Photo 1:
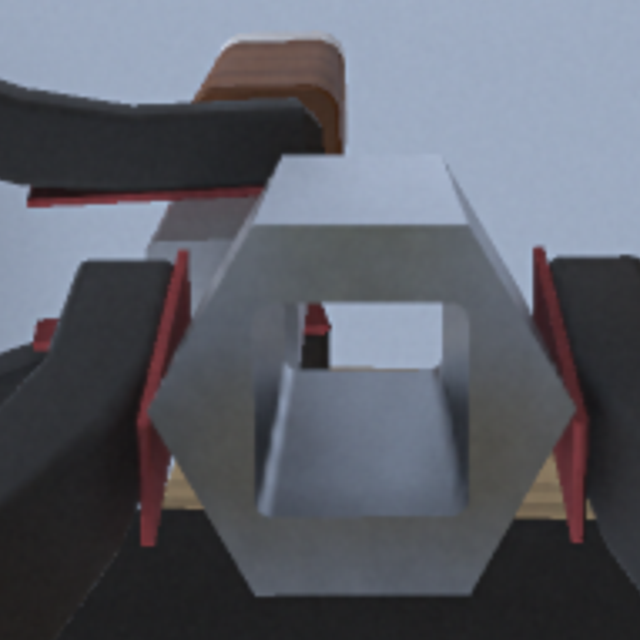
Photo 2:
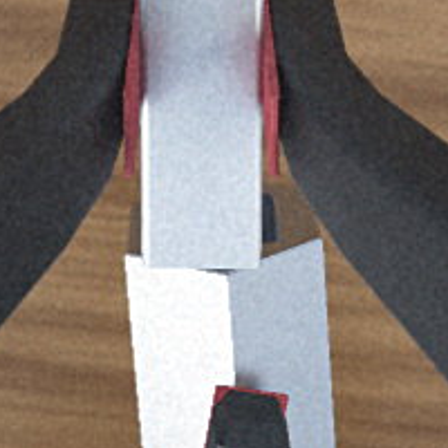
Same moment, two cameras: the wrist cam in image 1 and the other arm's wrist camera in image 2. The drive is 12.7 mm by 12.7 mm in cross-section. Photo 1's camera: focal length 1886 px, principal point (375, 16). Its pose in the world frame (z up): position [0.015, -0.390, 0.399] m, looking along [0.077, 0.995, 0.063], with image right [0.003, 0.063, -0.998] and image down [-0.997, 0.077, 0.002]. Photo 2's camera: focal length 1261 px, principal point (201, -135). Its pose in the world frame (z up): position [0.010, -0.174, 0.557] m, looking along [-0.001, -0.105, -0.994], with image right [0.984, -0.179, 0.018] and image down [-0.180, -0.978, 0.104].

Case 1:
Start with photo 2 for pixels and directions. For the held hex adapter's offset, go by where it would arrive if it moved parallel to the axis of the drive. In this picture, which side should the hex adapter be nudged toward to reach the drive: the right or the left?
It should be nudged toward the left.
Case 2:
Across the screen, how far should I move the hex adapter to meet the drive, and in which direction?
2.3 mm to the left
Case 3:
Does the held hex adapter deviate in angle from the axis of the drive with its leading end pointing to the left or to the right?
Left
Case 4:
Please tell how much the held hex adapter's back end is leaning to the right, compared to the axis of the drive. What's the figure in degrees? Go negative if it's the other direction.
4
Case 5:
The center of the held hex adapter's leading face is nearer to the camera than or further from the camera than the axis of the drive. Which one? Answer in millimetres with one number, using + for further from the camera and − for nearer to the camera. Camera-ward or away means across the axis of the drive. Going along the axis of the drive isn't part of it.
12.0
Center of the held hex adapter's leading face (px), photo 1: (362, 291)
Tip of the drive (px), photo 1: (222, 313)
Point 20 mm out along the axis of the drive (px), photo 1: (203, 382)
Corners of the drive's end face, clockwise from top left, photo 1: (145, 242), (295, 237), (299, 384), (150, 388)
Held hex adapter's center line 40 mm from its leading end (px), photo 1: (361, 403)
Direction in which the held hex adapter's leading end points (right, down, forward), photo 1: [0.00, -0.03, 1.00]
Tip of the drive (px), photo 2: (201, 240)
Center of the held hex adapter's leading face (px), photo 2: (221, 220)
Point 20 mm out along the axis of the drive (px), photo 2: (201, 405)
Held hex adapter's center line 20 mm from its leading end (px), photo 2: (233, 372)
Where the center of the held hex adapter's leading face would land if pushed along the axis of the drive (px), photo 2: (222, 193)
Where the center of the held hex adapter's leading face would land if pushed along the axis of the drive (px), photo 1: (362, 281)
